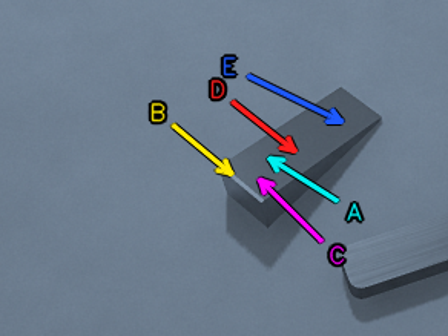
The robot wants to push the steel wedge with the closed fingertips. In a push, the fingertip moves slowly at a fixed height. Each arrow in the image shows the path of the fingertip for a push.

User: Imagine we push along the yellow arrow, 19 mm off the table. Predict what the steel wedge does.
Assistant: It slides, and turns counterclockwise by about 10° (seen from above).
